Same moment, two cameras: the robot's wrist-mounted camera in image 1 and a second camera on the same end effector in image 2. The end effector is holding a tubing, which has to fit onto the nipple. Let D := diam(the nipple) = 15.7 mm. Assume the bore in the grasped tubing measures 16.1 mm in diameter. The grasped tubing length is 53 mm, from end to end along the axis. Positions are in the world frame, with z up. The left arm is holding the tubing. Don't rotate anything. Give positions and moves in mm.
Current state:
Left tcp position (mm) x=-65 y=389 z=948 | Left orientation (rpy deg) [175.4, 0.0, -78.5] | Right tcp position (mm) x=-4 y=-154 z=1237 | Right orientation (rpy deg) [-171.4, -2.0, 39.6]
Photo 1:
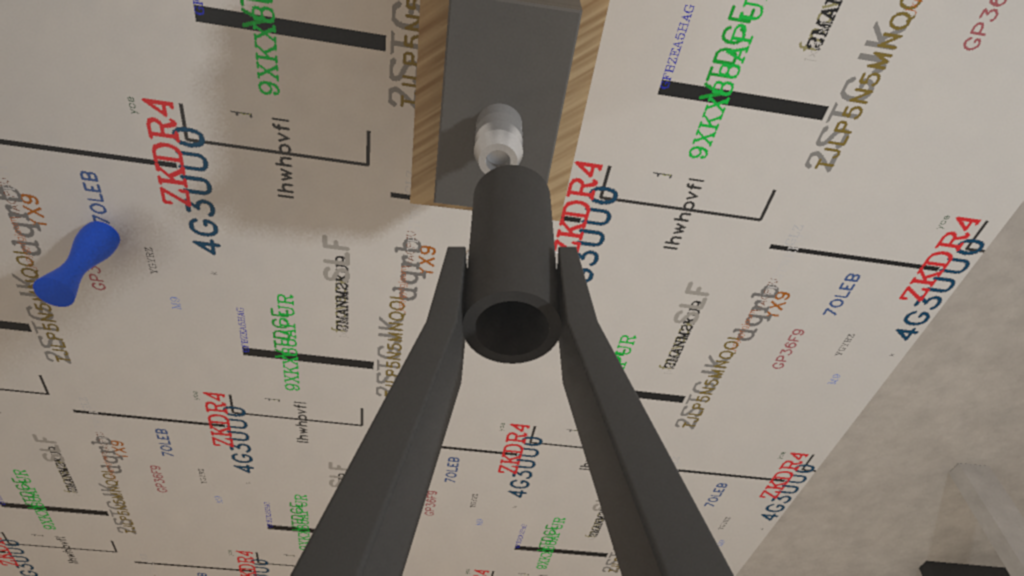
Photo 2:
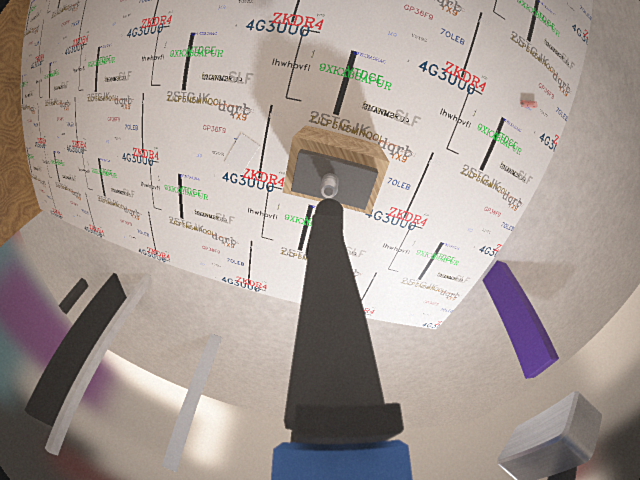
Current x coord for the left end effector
-65
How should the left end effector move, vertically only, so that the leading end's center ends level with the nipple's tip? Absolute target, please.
x=-65 y=389 z=921
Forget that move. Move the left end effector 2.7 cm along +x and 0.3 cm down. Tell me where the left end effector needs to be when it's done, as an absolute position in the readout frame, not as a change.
x=-38 y=389 z=945
